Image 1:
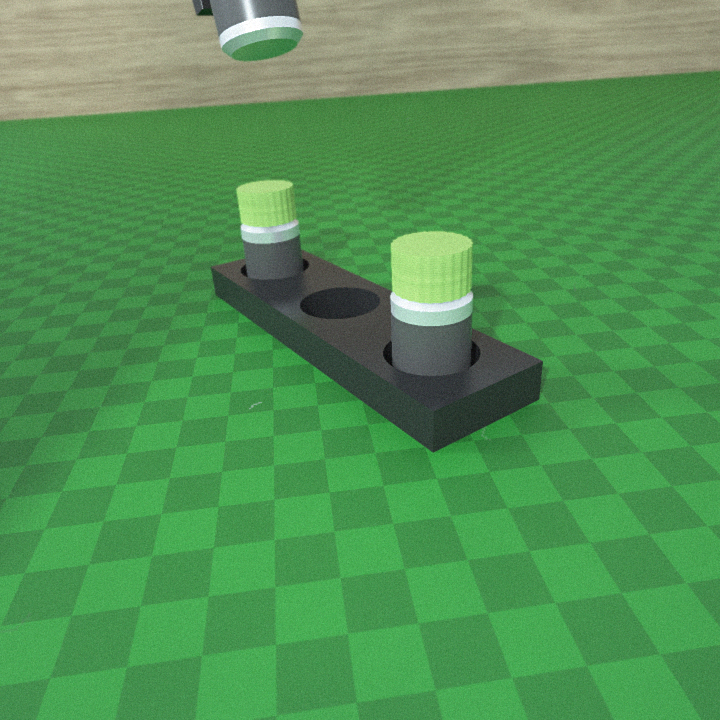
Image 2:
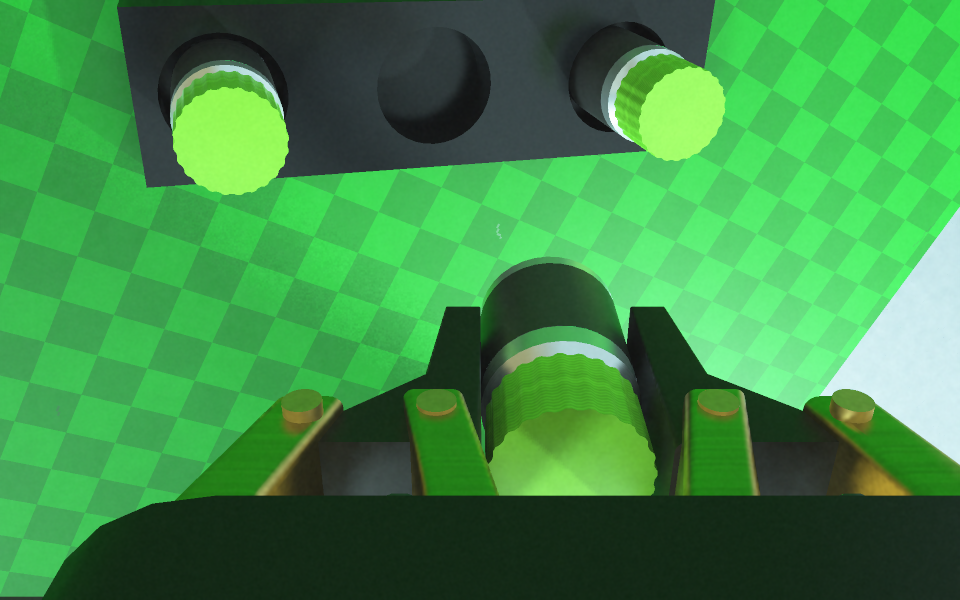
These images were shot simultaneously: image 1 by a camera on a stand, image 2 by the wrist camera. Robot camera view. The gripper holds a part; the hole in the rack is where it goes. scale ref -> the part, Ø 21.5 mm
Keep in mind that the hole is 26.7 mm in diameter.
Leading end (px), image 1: [264, 50]
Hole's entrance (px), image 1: [340, 302]
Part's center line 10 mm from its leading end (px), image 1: [255, 8]
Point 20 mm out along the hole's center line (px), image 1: [335, 243]
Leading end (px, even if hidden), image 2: [546, 311]
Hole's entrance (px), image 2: [435, 87]
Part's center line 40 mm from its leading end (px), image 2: [570, 470]
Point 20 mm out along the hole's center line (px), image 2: [459, 112]
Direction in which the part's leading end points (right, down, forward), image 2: [0.00, -0.47, 0.88]
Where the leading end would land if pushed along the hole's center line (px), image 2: [431, 157]
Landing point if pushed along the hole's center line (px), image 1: [294, 315]

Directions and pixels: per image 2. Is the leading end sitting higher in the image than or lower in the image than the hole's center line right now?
Lower

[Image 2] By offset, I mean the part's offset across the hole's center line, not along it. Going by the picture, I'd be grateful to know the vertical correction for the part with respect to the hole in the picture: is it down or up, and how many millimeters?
Up, 16.7 mm

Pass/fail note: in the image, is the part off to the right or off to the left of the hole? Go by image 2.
Off to the left

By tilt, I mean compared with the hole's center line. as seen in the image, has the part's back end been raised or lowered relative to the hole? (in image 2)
it's been raised.

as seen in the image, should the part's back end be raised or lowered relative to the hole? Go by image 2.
it should be lowered.

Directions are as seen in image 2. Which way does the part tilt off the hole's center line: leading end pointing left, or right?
Right

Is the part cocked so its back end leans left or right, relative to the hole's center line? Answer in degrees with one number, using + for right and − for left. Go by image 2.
-17
